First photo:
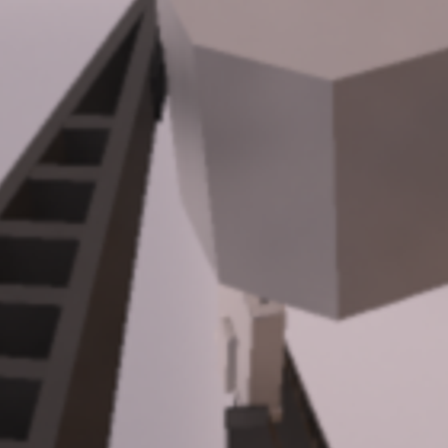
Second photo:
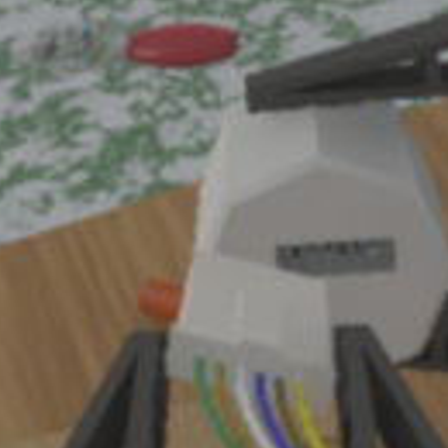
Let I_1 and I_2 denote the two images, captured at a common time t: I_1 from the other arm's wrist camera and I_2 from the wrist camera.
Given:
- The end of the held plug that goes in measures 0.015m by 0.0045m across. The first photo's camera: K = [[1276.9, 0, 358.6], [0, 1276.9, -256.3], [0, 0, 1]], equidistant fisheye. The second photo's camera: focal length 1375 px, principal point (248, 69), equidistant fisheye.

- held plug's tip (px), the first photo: (252, 272)
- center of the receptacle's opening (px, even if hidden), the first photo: (308, 218)
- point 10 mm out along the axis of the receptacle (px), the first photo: (311, 276)
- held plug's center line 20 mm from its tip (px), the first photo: (247, 362)
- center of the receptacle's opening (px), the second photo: (336, 258)
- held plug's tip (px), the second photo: (256, 281)
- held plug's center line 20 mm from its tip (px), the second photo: (250, 356)
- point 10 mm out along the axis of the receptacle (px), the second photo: (340, 294)
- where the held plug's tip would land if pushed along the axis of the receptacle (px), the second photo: (256, 208)
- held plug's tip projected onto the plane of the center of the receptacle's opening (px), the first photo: (242, 159)
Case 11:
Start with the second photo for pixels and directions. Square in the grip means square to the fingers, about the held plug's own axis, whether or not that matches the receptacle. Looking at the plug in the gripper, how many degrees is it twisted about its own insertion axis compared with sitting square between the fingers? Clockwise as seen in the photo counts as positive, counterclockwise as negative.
17°
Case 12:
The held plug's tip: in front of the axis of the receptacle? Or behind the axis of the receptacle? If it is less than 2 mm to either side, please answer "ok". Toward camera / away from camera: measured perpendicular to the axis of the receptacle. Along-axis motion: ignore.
in front
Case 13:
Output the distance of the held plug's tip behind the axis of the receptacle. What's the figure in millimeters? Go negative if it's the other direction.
-7.9
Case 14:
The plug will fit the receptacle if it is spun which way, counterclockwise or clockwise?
counterclockwise
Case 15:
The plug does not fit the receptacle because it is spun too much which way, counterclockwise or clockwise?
clockwise
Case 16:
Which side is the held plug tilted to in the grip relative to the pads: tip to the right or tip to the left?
right
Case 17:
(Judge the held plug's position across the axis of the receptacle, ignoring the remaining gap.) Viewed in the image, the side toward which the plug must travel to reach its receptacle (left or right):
Right
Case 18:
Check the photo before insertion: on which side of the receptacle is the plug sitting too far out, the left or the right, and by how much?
The left, 9.8 mm
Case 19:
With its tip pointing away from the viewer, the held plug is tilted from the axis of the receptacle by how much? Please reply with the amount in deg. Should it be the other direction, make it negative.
5
